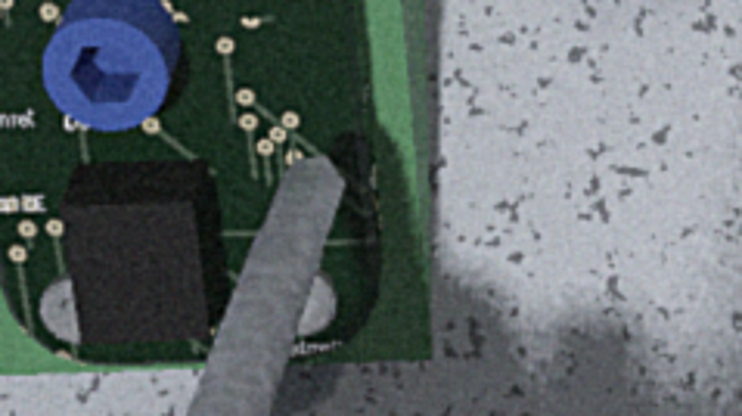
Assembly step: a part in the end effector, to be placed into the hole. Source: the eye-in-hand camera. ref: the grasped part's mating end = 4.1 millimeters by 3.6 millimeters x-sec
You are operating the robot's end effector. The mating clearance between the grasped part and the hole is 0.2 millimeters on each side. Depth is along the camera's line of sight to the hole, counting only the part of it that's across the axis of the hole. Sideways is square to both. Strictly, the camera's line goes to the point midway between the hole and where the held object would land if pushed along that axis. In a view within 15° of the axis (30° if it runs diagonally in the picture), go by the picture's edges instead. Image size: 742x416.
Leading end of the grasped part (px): x=313, y=181
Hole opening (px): x=104, y=74
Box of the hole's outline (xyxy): [70, 45, 139, 103]
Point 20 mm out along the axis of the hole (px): x=45, y=211
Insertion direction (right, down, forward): [-0.06, -0.47, 0.88]
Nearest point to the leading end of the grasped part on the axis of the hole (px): x=85, y=118
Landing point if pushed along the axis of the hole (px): x=324, y=136
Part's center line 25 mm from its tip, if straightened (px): x=265, y=376
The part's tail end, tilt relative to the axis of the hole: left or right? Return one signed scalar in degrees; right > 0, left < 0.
-3
